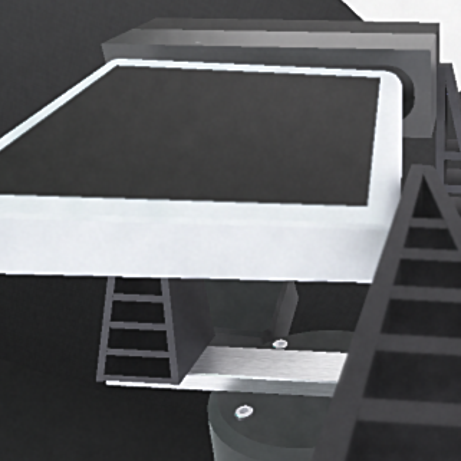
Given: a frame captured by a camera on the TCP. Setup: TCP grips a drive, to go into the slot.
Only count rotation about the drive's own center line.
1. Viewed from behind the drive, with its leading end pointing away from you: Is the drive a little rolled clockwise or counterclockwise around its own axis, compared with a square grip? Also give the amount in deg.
2° clockwise
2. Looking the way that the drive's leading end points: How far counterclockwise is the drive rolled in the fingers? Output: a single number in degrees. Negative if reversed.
-2
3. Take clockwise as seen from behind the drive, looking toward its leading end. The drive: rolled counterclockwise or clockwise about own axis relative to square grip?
Clockwise
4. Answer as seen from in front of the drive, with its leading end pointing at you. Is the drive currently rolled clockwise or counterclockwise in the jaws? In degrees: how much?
2° counterclockwise
